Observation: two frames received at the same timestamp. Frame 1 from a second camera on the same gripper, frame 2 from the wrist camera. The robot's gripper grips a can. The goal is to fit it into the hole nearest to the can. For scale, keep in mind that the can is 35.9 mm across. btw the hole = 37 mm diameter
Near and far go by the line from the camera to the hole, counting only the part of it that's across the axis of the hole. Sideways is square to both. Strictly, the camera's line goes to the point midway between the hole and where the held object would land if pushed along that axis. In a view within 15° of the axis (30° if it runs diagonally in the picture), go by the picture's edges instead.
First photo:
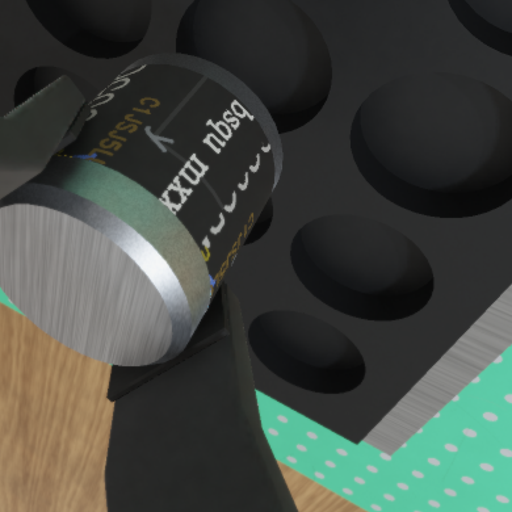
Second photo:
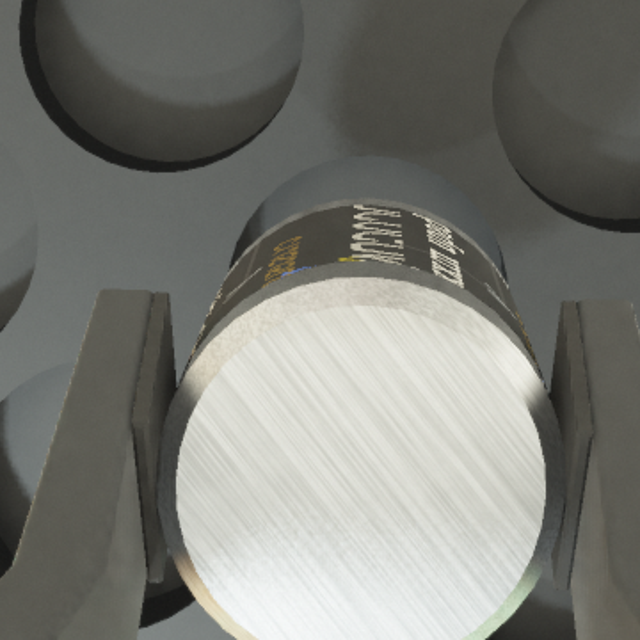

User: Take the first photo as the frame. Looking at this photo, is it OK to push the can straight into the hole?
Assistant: Yes. It's lined up and straight, so guide it straight in.
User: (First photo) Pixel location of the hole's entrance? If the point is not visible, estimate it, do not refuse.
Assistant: x=250, y=64
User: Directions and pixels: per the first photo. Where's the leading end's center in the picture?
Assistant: x=197, y=133
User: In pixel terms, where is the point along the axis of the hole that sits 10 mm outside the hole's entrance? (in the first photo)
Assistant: x=233, y=86
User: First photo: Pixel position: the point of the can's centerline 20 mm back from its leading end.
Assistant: x=146, y=197
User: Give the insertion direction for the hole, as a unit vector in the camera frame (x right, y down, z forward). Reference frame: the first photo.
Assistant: [0.41, -0.57, 0.72]
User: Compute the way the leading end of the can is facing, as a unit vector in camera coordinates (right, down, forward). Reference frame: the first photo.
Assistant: [0.41, -0.57, 0.72]
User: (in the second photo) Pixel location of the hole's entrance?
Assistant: x=367, y=295
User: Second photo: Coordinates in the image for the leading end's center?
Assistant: x=364, y=351
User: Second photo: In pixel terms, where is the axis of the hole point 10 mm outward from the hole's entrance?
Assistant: x=367, y=315
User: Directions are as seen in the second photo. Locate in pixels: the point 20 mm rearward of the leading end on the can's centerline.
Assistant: x=363, y=407
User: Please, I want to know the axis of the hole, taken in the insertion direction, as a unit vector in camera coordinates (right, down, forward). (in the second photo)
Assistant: [-0.01, -0.05, 1.00]
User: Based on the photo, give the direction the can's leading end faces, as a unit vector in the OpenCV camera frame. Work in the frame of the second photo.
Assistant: [-0.01, -0.05, 1.00]
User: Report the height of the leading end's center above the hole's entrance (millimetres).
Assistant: 27.6
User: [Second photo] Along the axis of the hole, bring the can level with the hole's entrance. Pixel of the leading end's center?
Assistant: x=365, y=292
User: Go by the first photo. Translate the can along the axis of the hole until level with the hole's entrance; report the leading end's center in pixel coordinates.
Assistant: x=249, y=65
